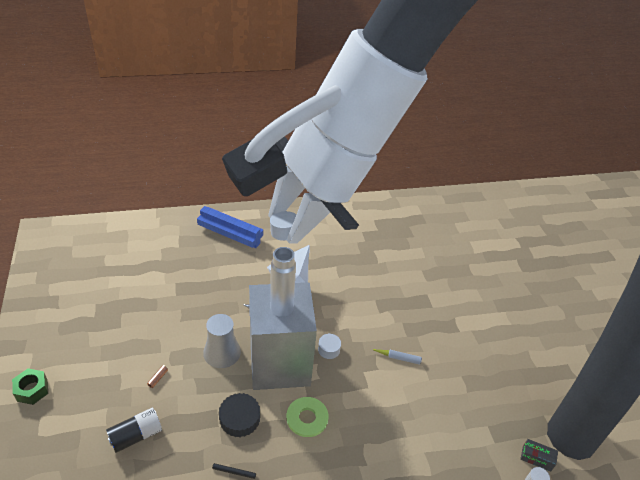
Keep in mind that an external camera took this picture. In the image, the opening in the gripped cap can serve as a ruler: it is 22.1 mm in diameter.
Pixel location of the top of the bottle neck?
(283,254)
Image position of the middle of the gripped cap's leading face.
(285,232)
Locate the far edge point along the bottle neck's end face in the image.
(284,246)
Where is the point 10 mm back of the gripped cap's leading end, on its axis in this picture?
(284,223)
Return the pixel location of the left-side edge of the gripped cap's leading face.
(270,232)
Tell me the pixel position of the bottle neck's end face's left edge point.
(273,253)
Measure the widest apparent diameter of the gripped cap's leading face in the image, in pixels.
29 px
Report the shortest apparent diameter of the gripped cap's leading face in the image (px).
17 px
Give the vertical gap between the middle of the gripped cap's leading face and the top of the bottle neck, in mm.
28.9 mm
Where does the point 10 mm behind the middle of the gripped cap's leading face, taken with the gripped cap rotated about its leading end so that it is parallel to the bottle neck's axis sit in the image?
(285,224)
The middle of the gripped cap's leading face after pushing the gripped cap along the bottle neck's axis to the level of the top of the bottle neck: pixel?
(284,254)
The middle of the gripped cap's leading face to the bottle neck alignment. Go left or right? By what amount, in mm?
left, 0.6 mm
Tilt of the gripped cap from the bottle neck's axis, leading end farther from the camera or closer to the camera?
closer
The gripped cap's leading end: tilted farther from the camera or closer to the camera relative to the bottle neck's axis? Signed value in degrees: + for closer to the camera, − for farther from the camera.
8
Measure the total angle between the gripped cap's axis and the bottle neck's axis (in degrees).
9 deg
